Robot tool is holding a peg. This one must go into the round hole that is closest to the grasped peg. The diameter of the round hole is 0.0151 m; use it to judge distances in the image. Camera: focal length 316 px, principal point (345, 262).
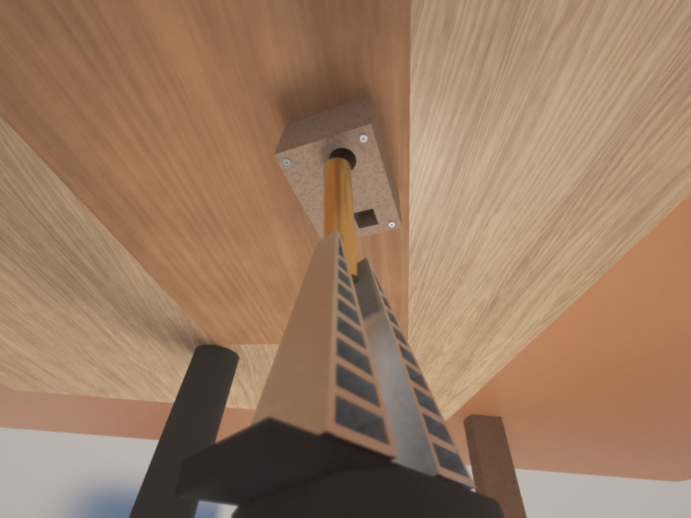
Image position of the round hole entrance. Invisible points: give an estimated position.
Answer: (342, 160)

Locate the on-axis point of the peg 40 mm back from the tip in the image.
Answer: (339, 229)

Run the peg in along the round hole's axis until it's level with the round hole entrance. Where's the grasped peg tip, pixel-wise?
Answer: (337, 164)

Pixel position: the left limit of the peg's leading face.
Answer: (323, 167)

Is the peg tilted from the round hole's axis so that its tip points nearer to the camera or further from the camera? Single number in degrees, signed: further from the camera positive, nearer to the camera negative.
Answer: -11

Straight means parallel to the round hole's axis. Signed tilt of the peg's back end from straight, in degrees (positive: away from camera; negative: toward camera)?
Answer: +11°

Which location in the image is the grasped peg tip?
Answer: (337, 168)

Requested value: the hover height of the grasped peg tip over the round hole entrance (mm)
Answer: 4.1 mm

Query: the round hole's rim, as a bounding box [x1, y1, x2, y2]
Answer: [328, 147, 356, 173]

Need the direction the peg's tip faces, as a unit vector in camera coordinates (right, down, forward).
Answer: [-0.04, -0.87, 0.49]

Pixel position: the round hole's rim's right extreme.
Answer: (356, 162)

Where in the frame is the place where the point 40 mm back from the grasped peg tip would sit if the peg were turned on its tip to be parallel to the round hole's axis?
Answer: (330, 217)

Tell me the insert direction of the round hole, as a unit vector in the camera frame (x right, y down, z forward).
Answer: [0.06, -0.75, 0.66]

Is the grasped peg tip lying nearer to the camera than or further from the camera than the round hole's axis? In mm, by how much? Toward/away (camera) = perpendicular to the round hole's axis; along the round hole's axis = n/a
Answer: further, 2.4 mm

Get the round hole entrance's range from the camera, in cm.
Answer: 17.9 cm

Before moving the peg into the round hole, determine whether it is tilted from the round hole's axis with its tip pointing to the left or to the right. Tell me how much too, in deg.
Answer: left, 7°

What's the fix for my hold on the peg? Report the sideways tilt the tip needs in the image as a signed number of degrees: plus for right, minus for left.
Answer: 7°

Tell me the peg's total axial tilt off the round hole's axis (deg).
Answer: 13°
